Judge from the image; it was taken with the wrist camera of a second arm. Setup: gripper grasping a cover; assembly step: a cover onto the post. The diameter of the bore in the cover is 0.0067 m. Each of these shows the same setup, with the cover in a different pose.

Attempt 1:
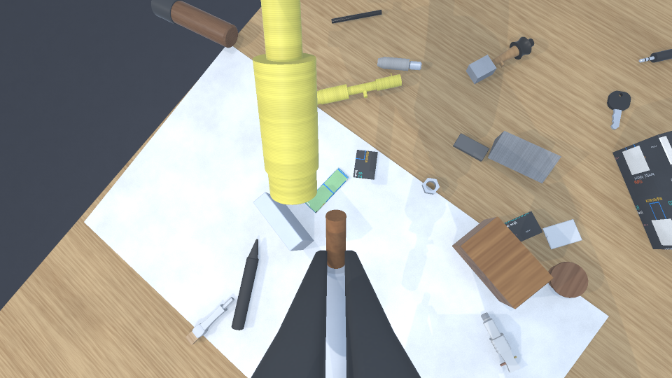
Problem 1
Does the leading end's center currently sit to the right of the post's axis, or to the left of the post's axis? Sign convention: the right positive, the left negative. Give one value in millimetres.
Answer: -12.9
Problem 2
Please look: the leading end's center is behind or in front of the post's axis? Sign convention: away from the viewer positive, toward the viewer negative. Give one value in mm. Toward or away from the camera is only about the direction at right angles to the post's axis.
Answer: 12.7
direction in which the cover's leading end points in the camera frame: [0.00, 0.86, 0.51]
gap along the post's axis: 0.9 mm

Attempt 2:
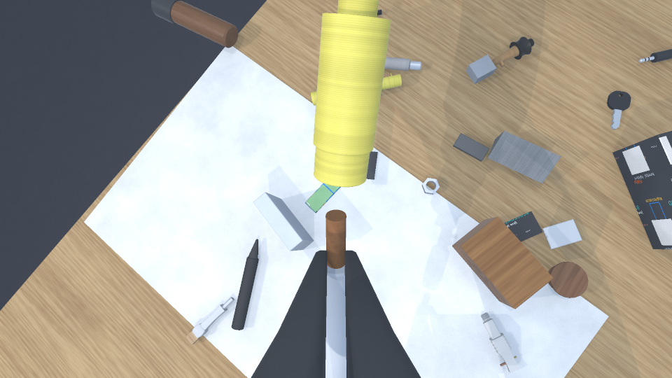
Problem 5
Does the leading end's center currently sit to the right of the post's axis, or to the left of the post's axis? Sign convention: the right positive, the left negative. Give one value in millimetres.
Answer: 1.1
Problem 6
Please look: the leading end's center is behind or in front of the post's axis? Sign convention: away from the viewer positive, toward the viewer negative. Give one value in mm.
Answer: 2.7
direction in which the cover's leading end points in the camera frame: [-0.09, 0.92, 0.39]
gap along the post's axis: 11.6 mm

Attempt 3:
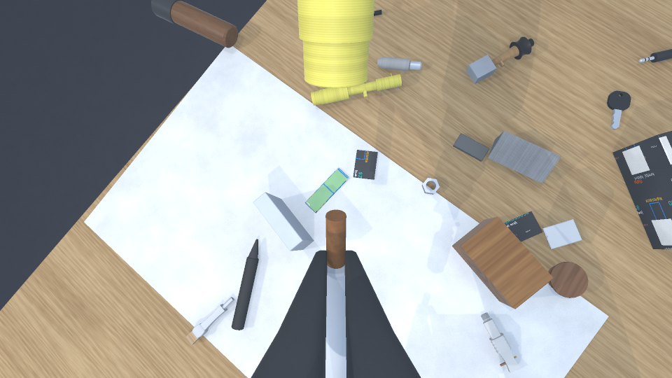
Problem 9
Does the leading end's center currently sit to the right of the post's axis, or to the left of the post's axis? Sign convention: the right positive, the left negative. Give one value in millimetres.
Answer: 0.0
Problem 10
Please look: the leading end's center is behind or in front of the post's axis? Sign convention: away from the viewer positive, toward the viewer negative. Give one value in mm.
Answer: 0.0
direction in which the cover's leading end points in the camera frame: [0.00, 0.86, 0.51]
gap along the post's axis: 40.0 mm

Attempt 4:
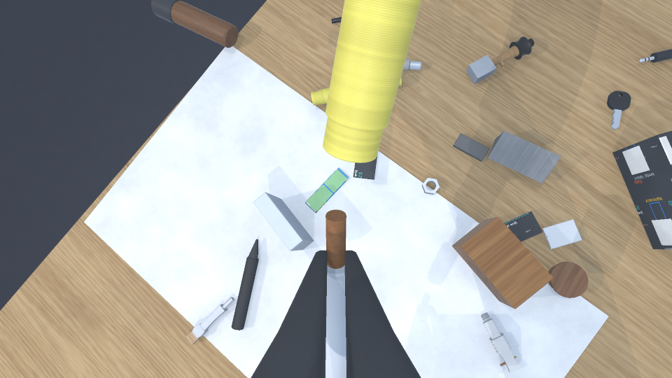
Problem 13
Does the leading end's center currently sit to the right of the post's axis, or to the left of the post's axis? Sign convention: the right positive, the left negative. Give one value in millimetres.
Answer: 3.8
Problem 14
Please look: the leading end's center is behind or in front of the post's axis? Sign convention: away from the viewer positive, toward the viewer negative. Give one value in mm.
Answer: 2.3
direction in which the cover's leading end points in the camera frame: [-0.18, 0.85, 0.49]
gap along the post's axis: 20.2 mm

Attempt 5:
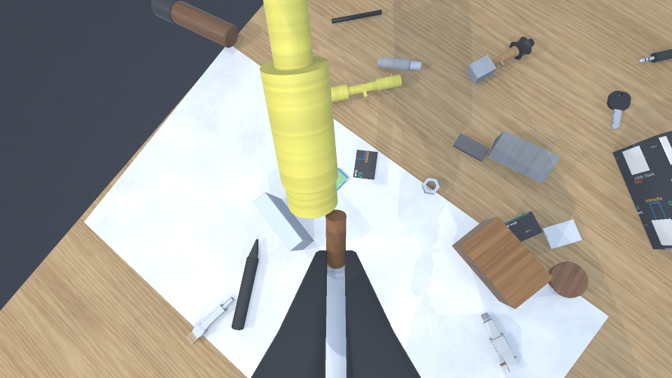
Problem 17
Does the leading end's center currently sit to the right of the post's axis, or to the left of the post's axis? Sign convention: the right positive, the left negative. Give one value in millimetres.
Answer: -6.8
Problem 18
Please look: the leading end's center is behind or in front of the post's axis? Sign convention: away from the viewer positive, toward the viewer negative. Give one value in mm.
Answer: 4.8
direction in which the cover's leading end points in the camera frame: [0.08, 0.83, 0.56]
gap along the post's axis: 1.3 mm

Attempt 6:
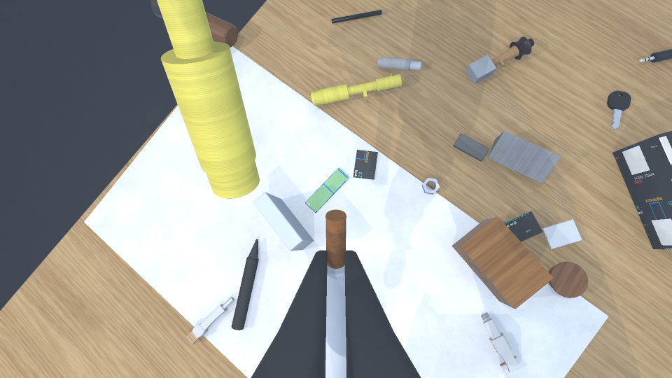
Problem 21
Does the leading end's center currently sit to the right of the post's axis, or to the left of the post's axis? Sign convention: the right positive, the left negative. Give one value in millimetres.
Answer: -29.7
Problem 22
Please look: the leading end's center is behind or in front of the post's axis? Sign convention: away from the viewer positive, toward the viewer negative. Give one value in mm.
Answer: 17.5
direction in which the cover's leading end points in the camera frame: [0.07, 0.78, 0.62]
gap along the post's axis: 3.7 mm

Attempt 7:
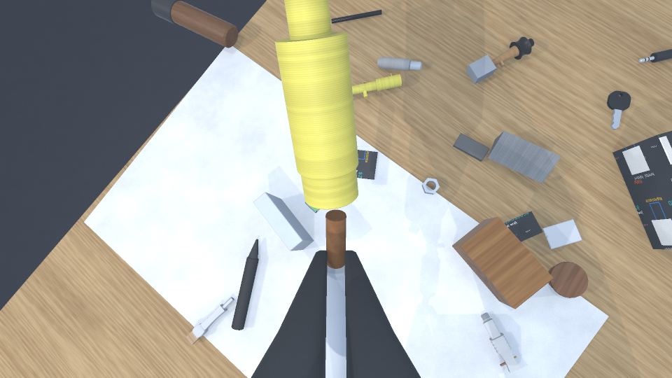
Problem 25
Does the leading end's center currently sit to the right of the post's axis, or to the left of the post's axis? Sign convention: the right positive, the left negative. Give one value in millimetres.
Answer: -1.2
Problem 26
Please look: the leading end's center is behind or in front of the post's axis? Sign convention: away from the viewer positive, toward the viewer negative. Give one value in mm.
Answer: -1.8
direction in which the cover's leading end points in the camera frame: [0.11, 0.88, 0.45]
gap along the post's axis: 7.9 mm

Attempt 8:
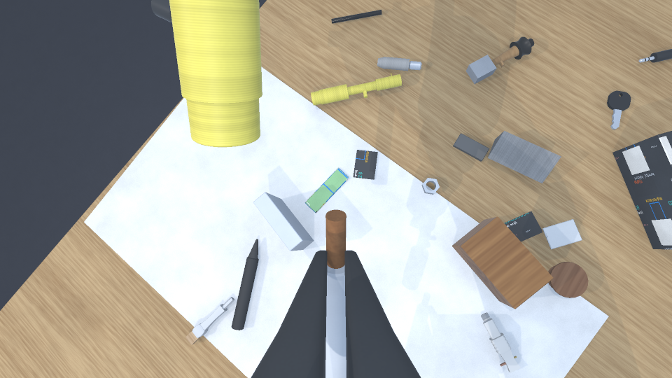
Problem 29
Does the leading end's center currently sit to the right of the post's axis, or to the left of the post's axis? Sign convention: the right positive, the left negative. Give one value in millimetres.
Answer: -26.6
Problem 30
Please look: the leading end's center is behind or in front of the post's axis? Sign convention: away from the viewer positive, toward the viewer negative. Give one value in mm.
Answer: -7.1
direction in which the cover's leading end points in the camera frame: [-0.05, 0.90, 0.44]
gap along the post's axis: 29.9 mm
